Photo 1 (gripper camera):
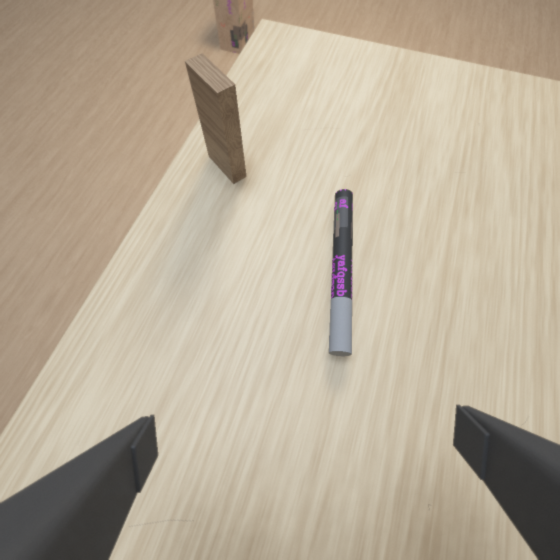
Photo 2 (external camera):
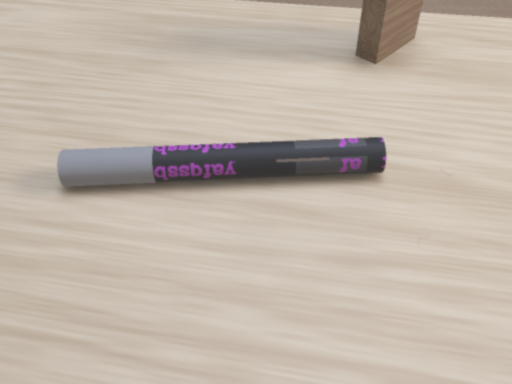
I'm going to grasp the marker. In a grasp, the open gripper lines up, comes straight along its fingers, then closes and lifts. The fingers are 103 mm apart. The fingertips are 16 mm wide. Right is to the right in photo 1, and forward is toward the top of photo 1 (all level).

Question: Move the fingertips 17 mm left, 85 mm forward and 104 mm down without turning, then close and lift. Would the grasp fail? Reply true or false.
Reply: true

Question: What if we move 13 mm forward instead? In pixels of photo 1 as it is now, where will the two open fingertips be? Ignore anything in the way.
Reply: [162, 394] and [446, 385]

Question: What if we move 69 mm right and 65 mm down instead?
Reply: [329, 433] and [523, 426]
